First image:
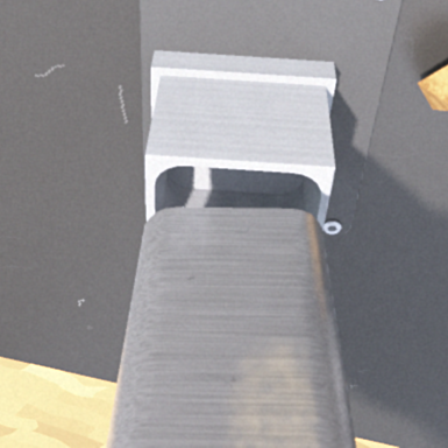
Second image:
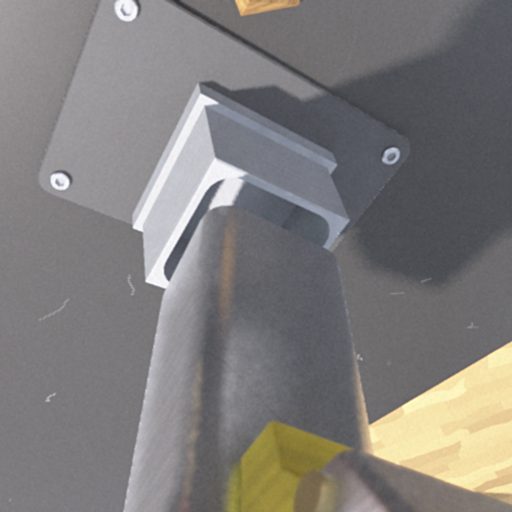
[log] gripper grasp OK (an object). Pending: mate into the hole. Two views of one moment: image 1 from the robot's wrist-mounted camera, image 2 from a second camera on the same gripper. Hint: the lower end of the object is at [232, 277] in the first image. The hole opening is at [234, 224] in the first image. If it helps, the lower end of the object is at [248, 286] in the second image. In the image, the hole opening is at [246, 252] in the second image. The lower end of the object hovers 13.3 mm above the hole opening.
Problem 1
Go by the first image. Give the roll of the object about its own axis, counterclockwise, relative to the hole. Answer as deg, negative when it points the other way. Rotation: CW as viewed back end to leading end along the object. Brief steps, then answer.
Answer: Across its leading end, its midline runs from [145, 276] to [319, 278]
Matched to the hole, that would run from [145, 273] to [319, 282]
So it's rolled about 3° counterclockwise
So: 3
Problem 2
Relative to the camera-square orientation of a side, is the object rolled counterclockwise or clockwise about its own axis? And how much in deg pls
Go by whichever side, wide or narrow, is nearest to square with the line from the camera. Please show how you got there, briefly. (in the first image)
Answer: Across its leading end, its midline runs from [145, 276] to [319, 278]
Square to the camera, that would run from [145, 276] to [319, 278]
So it's rolled about 0°
So: 0°
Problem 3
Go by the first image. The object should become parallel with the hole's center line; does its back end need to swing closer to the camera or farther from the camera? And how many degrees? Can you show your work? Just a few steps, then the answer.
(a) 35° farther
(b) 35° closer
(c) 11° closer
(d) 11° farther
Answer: If it were straight, the object would be seen about 56° from end-on
It's seen about 45° from end-on
Its back end leans 56 - 45 = 11° closer to the camera, so its leading end points farther from the camera
So: d
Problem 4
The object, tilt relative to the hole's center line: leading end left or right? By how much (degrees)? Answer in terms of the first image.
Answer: Left, 1°
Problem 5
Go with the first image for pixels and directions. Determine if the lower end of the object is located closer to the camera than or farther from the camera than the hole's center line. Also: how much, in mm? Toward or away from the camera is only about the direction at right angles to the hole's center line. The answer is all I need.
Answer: Closer, 1.5 mm
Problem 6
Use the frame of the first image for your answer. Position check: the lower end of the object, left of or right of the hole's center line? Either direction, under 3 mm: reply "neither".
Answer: neither
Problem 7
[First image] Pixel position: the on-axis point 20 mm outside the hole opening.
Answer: [231, 315]
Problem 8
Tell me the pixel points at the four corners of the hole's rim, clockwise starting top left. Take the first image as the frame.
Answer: [153, 163], [325, 174], [306, 279], [155, 268]
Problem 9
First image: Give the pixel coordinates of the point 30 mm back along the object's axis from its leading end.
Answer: [231, 430]
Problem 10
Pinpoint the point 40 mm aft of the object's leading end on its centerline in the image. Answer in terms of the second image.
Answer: [247, 414]
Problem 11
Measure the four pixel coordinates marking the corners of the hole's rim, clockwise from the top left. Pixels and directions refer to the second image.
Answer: [218, 168], [340, 224], [267, 318], [154, 279]
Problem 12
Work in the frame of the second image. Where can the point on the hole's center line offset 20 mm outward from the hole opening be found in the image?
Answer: [258, 308]
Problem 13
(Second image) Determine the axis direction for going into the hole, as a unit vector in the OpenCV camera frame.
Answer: [-0.15, -0.76, 0.64]
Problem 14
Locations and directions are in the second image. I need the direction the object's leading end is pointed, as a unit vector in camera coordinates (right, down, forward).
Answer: [0.00, -0.69, 0.72]
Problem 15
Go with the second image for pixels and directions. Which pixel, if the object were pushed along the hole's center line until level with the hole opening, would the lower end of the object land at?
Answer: [240, 250]
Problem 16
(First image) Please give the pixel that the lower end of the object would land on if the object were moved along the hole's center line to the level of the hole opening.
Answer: [235, 220]
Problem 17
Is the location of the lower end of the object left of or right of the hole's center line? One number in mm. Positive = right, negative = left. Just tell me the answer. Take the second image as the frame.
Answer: -1.2
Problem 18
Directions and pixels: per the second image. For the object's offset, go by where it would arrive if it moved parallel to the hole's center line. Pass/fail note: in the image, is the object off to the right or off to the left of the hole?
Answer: Off to the left
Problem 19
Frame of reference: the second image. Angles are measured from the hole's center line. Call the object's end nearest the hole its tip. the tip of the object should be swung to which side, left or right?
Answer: left
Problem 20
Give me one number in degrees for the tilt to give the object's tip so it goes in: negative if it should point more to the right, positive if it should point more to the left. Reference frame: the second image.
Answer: +7°
